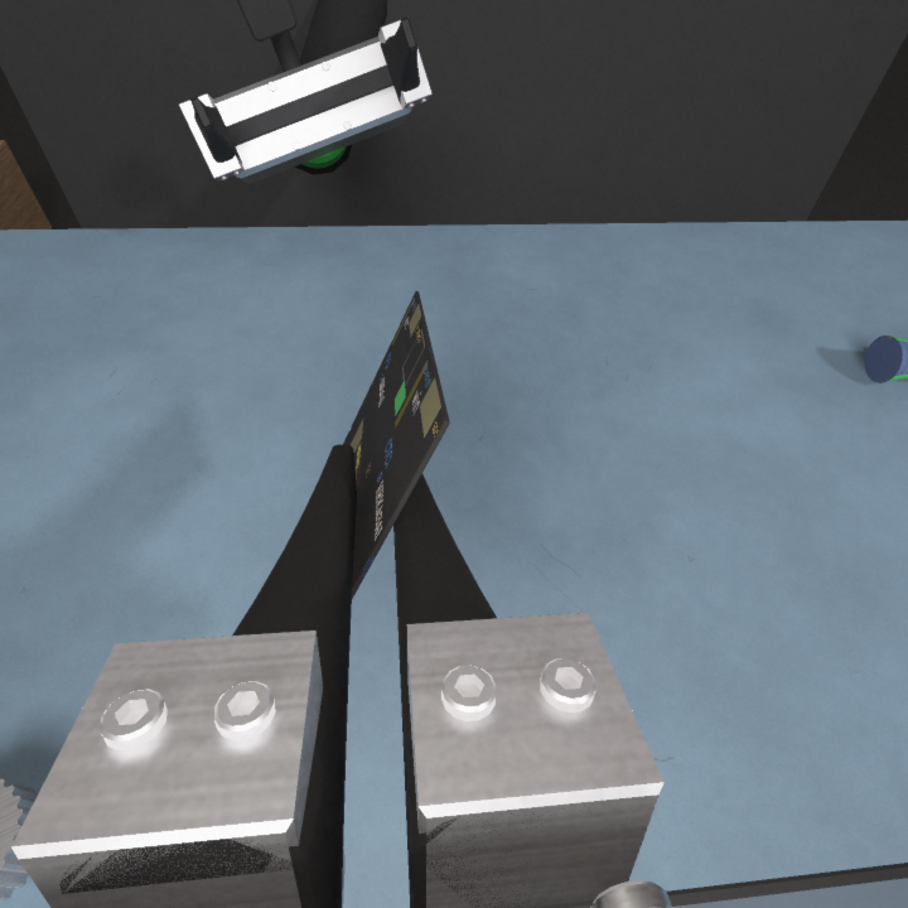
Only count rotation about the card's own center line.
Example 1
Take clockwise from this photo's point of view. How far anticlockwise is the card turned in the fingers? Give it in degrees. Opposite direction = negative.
-26.2
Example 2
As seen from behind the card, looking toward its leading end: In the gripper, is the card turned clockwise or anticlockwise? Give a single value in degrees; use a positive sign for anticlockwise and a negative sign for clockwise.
-26.2
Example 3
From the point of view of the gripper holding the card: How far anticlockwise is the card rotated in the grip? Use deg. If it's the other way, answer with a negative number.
-26.2
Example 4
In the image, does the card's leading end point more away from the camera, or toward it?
away
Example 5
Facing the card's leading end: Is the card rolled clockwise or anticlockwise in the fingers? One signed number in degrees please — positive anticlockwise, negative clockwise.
26.2
